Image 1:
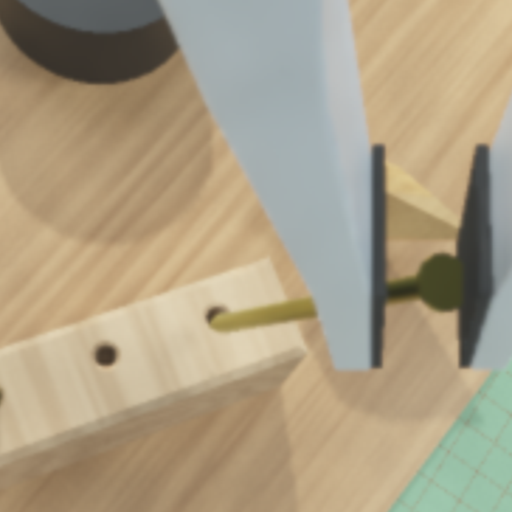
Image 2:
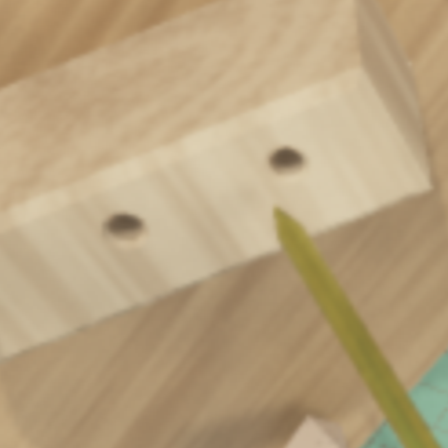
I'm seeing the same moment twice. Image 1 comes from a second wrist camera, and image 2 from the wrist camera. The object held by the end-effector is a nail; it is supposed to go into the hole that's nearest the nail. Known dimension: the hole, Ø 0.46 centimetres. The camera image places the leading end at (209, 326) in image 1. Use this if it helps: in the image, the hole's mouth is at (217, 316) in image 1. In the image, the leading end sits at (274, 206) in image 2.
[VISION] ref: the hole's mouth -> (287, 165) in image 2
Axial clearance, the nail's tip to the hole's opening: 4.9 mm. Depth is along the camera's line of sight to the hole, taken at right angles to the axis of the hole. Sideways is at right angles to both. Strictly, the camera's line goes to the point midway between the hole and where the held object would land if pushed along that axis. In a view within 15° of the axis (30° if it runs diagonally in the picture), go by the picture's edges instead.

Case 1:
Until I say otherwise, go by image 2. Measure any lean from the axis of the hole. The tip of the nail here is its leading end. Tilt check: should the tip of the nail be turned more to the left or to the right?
right

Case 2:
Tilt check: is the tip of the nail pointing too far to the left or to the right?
left

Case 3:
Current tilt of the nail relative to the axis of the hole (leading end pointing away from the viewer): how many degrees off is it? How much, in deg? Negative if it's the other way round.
-6

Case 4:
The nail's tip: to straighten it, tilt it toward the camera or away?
Away, by 6°.

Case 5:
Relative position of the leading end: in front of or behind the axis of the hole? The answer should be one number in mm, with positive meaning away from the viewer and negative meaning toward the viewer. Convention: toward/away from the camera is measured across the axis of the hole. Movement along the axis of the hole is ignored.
+3.6

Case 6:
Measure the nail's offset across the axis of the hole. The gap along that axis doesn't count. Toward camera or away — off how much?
3.6 mm away from the camera.

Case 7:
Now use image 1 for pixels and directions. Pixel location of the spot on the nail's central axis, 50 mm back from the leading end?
(336, 302)

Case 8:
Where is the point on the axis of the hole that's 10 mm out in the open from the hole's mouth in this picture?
(222, 304)

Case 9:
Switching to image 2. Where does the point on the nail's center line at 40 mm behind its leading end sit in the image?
(395, 403)

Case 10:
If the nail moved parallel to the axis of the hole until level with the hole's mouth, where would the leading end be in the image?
(274, 186)

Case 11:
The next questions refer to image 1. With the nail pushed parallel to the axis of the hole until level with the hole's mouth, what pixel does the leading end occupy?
(206, 332)
